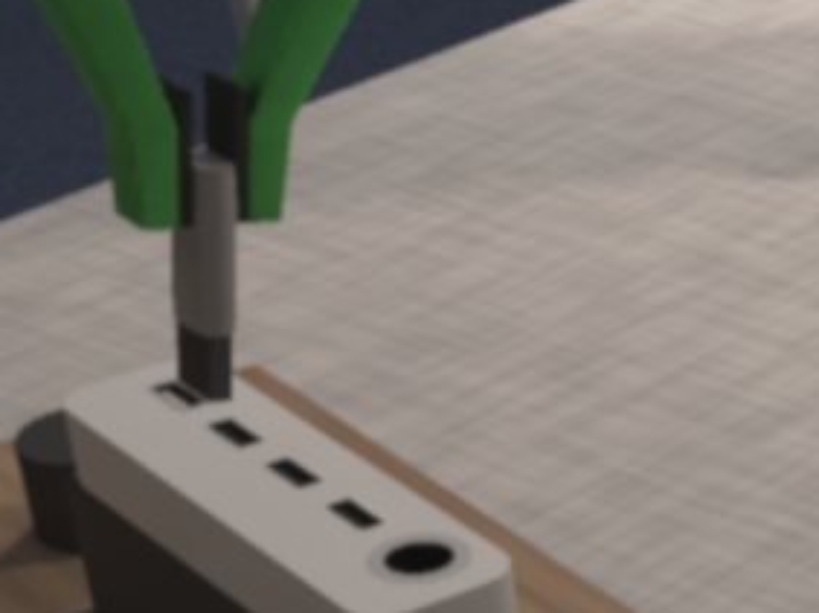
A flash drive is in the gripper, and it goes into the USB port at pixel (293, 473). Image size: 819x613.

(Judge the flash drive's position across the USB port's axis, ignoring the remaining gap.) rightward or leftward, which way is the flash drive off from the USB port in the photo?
leftward

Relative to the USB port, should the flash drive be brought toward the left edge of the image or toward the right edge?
It should be brought toward the right edge.

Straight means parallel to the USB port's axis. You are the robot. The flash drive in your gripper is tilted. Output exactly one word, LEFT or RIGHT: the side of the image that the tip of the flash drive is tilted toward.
LEFT

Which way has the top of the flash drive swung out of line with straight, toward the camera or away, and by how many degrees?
Away from the camera, 4°
